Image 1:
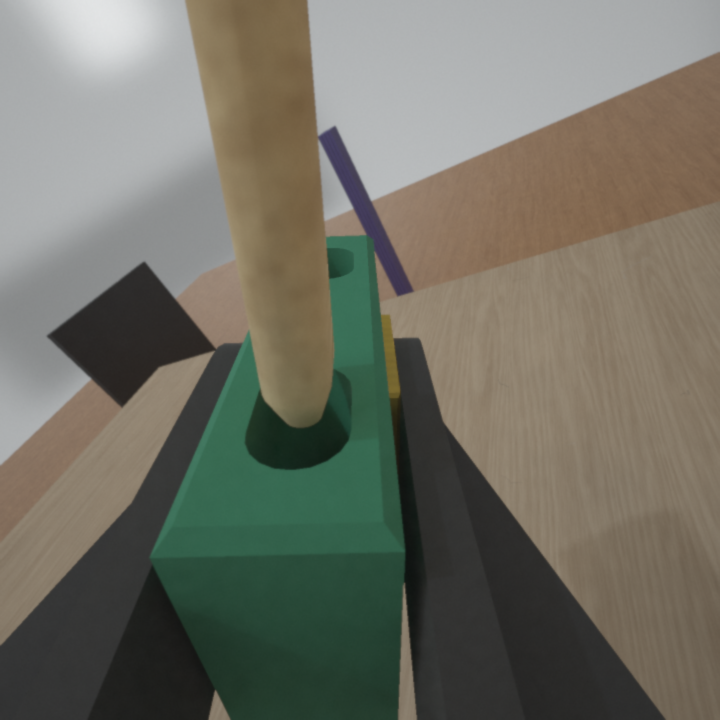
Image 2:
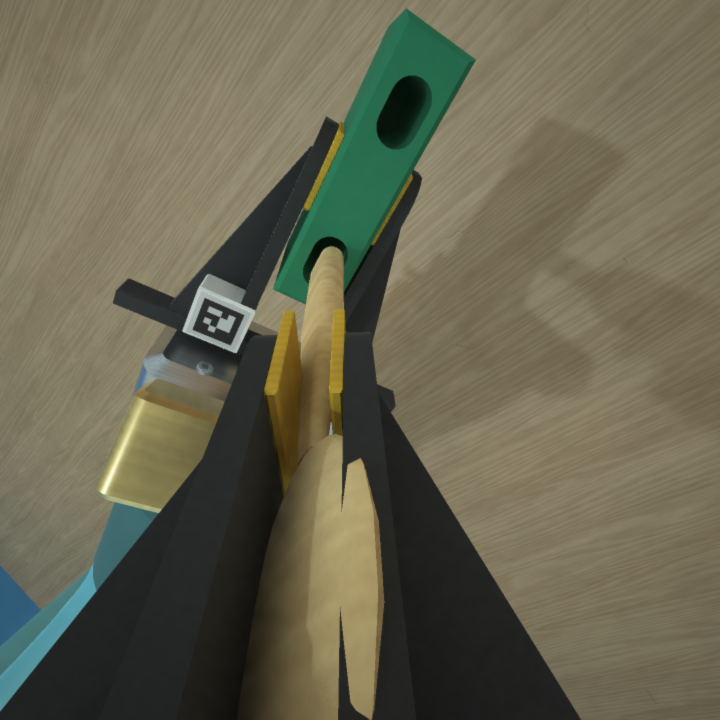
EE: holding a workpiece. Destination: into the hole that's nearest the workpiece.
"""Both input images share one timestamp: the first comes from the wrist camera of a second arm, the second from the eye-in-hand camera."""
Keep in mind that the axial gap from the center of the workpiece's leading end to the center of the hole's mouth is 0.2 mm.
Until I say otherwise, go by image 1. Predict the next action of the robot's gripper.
It's lined up and straight, so slide it straight in.

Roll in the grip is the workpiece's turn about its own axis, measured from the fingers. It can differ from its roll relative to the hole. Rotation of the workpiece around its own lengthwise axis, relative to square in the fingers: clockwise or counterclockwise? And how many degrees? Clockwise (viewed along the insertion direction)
30 degrees clockwise
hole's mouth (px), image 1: (302, 409)
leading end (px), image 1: (305, 403)
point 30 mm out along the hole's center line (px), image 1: (246, 0)
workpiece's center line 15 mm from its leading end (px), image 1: (285, 250)
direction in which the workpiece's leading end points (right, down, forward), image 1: [0.03, 0.84, 0.55]
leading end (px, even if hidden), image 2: (327, 261)
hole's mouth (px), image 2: (325, 263)
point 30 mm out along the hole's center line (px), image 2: (320, 316)
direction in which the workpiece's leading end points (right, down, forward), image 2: [-0.03, -0.55, 0.83]
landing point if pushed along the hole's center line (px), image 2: (327, 261)
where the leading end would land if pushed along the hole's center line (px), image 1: (305, 404)
